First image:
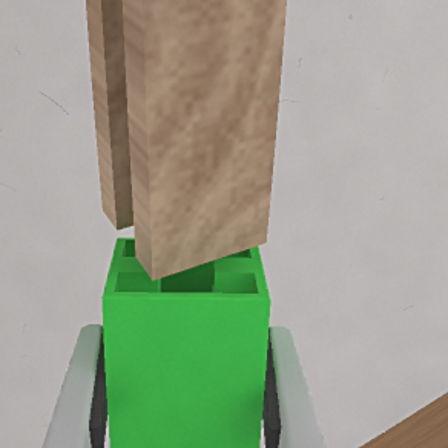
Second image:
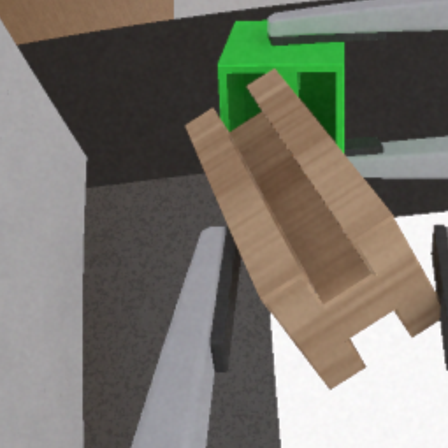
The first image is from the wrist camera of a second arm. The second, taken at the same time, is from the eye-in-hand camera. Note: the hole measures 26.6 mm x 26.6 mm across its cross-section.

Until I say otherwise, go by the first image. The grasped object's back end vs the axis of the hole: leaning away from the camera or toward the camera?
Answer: toward

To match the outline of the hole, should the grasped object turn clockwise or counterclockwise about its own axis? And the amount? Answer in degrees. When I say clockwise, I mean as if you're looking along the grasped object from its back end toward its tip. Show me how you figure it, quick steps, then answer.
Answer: Across its tip, its midline runs from (128, 244) to (233, 212)
Matched to the hole, that would run from (124, 227) to (240, 228)
So it's rolled about 27° counterclockwise
Answer: 27 degrees clockwise

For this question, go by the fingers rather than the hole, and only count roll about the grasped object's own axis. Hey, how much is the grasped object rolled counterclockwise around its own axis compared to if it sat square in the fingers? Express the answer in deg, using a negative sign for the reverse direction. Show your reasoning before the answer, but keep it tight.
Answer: Across its tip, its midline runs from (128, 244) to (233, 212)
Square in the fingers, that would run from (124, 227) to (240, 228)
So it's rolled about 27° counterclockwise
Answer: 27

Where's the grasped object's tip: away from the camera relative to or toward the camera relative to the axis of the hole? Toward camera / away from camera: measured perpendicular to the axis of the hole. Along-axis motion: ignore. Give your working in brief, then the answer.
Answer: The first image: tip at (182, 227), hole at (186, 264)
The second image: tip at (254, 135), hole at (282, 123)
Let g be the gap along the axis, d the offset away from the first image's camera, and s the offset to the right in the first image
s ≈ -1.0 mm
In the first image it looks 7.6 mm out along the axis: 0.92 g + 0.39 d = 7.6
In the second image it looks -6.2 mm across the axis (right is positive): -0.99 d - 0.17 s = -6.2
Solving: g = 5.5 mm, d = 6.4 mm
Answer: away
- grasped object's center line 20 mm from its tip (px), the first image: (182, 145)
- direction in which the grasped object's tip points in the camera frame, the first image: [0.00, 0.67, 0.74]
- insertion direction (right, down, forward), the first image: [-0.01, 0.87, 0.49]
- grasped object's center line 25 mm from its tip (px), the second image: (281, 179)
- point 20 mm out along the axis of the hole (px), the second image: (277, 156)
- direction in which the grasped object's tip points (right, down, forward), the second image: [-0.32, -0.48, 0.82]
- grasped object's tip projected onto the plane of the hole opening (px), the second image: (256, 127)
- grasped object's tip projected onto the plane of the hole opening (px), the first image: (182, 252)

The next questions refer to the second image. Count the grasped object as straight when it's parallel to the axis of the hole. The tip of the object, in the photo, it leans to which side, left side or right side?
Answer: left

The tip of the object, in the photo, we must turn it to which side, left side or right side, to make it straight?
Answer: right
